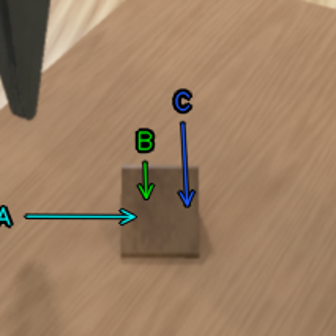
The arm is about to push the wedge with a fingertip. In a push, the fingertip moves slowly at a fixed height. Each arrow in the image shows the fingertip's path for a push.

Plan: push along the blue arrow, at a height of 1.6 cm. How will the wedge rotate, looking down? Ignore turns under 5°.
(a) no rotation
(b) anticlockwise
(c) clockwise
c
